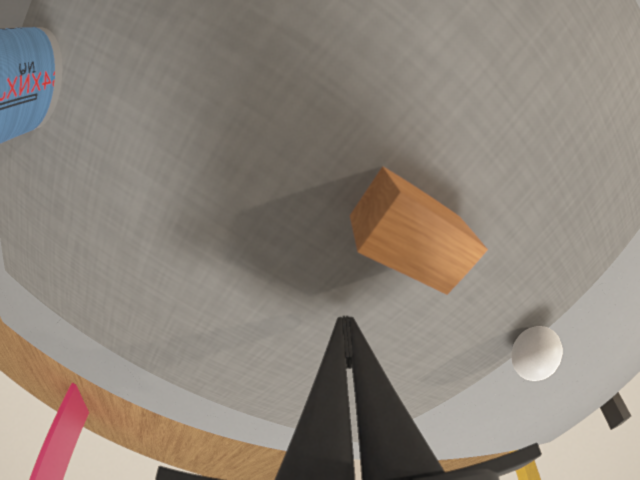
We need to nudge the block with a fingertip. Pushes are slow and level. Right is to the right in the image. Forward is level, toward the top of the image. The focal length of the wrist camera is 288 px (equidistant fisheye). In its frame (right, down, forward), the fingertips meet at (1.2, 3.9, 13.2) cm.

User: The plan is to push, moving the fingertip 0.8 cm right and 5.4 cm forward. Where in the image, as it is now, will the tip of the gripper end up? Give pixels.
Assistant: (373, 220)

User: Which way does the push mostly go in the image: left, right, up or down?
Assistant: up

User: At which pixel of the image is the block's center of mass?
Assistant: (417, 231)

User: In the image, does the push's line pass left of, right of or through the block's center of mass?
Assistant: Left of it

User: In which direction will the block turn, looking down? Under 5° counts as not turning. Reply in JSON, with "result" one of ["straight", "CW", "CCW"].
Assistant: {"result": "CW"}

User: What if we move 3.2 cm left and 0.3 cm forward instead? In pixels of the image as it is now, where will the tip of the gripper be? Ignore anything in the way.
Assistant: (276, 317)

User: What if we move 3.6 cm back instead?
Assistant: (340, 364)
